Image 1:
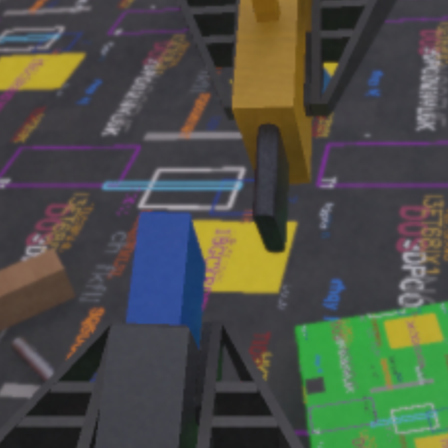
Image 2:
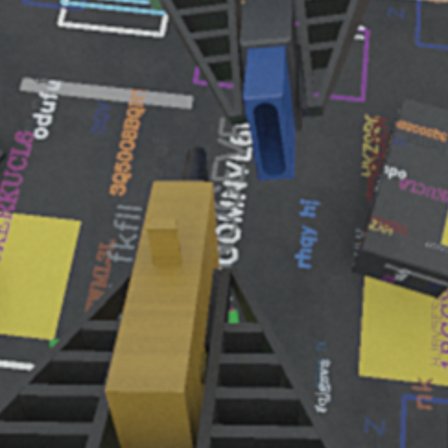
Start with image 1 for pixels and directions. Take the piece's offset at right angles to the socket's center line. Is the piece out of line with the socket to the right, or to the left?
right
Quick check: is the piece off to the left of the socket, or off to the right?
It's off to the right.
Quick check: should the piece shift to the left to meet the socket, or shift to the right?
It should shift to the left.
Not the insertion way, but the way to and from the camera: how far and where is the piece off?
3 mm too far from the camera
